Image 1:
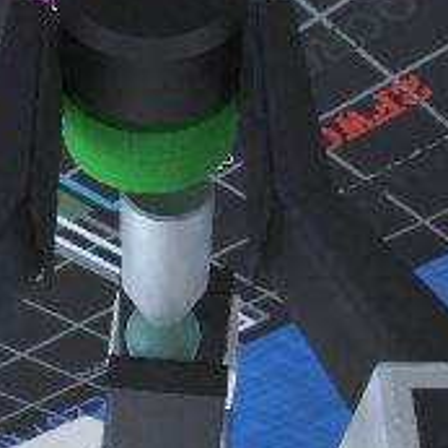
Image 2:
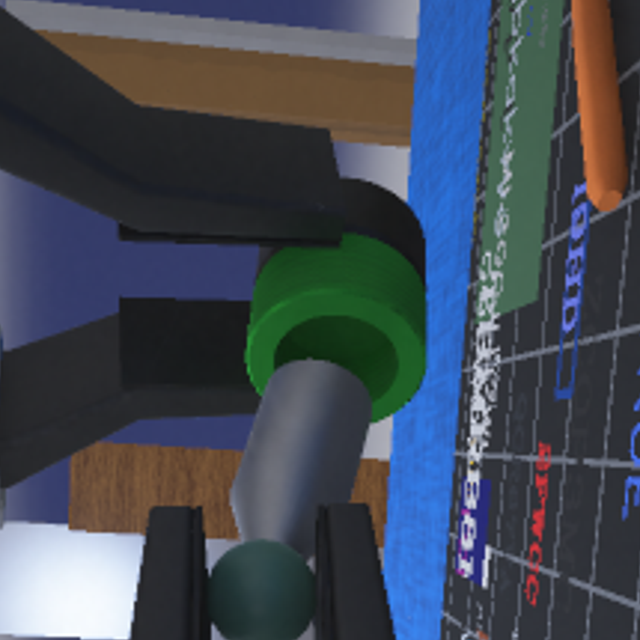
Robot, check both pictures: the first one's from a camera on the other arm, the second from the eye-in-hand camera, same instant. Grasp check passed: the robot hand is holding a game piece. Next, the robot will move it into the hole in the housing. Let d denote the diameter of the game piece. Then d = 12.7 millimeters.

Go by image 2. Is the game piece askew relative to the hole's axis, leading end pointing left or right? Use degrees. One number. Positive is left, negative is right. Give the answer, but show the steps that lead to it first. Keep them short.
Leading end at (319, 399)
30 mm back along its center line: (260, 599)
If it were straight, that would be at (305, 606)
The difference has a component of 44.7 px left
At about 9.89 px/mm, that's 44.7 / 9.89 = 4.5 mm
Its tail end leans asin(4.5 / 30) = 9° that way, so its leading end points right
So: -9
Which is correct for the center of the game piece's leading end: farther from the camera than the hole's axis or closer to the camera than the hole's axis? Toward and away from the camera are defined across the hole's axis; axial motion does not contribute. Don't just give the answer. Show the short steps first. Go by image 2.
Image 2: leading end at (319, 399), hole at (335, 365)
Image 1: leading end at (167, 186), hole at (149, 129)
Let g be the gap along the axis, d the offset away from image 2's camera, and s the offset to the right in image 2
s ≈ -1.7 mm
In image 2 it looks 4.0 mm out along the axis: 0.66 g + 0.75 d + 0.01 s = 4.0
In image 1 it looks 2.6 mm across the axis (right is positive): -1.0 d + 0.07 s = 2.6
Solving: g = 9.2 mm, d = -2.7 mm
So: Closer
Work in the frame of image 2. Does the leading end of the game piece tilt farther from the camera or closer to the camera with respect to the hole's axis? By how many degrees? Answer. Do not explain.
Farther, 1°
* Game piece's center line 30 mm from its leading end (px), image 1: (162, 336)
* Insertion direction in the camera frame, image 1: [0.04, -0.72, -0.70]
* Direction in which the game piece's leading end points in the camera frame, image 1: [0.03, -0.81, -0.58]
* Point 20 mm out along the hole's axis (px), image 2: (328, 485)
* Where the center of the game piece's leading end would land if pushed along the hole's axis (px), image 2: (323, 346)
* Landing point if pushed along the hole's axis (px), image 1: (169, 140)
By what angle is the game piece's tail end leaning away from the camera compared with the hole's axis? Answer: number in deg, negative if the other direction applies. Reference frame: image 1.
-9
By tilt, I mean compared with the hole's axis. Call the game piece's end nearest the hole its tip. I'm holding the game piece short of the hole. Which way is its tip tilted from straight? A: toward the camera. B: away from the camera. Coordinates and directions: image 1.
B
